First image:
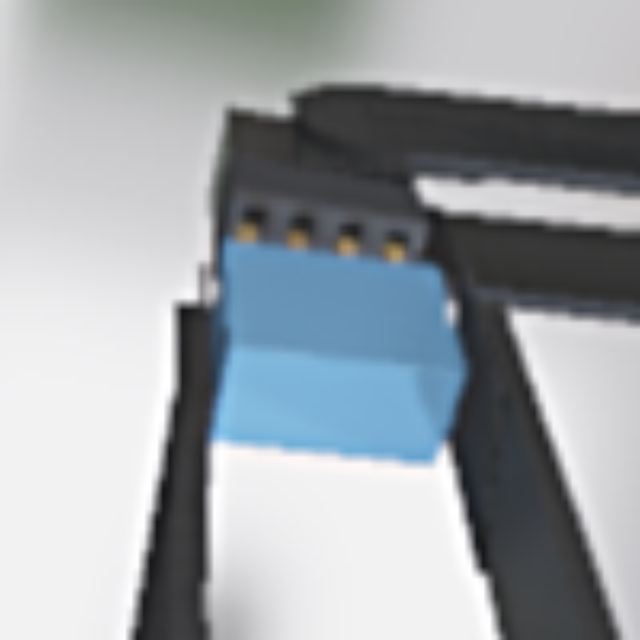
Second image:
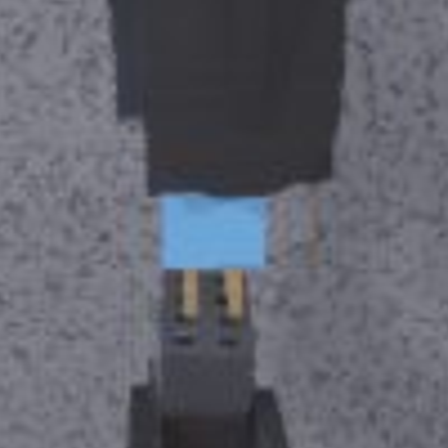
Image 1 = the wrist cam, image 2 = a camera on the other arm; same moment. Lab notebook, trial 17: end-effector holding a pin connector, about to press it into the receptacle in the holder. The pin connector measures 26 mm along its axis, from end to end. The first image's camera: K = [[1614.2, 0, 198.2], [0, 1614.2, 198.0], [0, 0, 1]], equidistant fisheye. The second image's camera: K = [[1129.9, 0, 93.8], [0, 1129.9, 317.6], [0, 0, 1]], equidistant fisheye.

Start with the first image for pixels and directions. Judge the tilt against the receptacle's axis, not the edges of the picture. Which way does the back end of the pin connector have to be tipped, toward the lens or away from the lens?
Toward the lens

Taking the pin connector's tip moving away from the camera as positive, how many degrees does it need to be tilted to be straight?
3.5°

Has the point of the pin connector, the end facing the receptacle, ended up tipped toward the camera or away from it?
Toward the camera

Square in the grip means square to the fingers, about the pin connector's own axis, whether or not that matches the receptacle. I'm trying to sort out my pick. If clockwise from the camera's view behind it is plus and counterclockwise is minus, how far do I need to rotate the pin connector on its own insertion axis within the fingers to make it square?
-9.2°

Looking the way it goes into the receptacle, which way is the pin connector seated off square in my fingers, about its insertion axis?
Clockwise
